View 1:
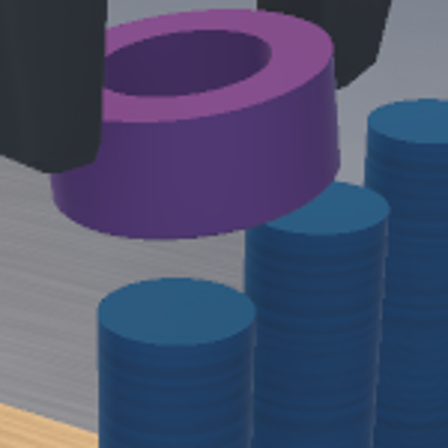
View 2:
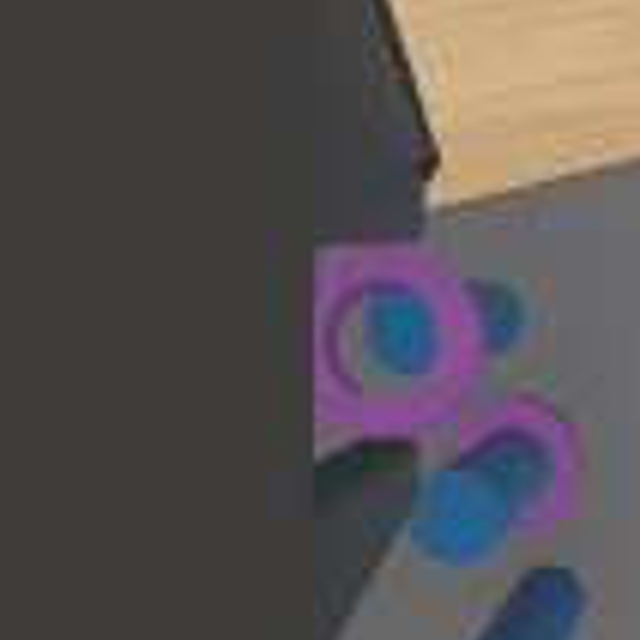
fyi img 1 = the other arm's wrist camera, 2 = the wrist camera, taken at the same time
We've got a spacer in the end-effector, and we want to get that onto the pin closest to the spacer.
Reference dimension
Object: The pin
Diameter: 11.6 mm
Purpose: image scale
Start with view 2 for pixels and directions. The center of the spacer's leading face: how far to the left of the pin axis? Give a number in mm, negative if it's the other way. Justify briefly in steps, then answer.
Leading end at (392, 344), pin at (412, 326)
Gap along the axis ≈ 9.7 mm
Pushed straight on, it lands at (410, 341)
Its miss has a component of 1.3 px to the left
Scale that way ≈ 8.39 px/mm
Offset = 1.3 / 8.39 = 0.2 mm
Answer: 0.2
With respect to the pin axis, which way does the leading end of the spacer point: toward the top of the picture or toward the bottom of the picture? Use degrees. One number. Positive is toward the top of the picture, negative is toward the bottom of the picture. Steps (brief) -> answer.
Leading end at (392, 344)
10 mm back along its center line: (377, 337)
If it were straight, that would be at (371, 347)
The difference has a component of 10.3 px toward the top of the picture
At about 9.71 px/mm, that's 10.3 / 9.71 = 1.1 mm
Its rear end leans asin(1.1 / 10) = 6° that way, so its leading end points toward the bottom of the picture
Answer: -6
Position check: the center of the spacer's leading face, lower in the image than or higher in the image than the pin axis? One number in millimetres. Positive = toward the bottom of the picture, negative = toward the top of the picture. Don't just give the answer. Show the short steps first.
Leading end at (392, 344), pin at (412, 326)
Gap along the axis ≈ 9.7 mm
Pushed straight on, it lands at (410, 341)
Its miss has a component of 14.7 px toward the bottom of the picture
Scale that way ≈ 8.57 px/mm
Offset = 14.7 / 8.57 = 1.7 mm
Answer: 1.7
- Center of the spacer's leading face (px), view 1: (195, 177)
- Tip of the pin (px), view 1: (176, 310)
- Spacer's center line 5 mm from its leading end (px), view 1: (188, 111)
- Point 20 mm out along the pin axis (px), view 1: (178, 39)
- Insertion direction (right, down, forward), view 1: [0.02, 0.84, 0.54]
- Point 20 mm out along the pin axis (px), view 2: (372, 330)
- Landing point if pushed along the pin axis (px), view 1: (193, 303)
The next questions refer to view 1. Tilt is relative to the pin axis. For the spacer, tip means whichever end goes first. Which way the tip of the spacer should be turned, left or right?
It should be turned to the left.
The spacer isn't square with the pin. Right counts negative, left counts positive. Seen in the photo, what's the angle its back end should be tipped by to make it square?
-7°
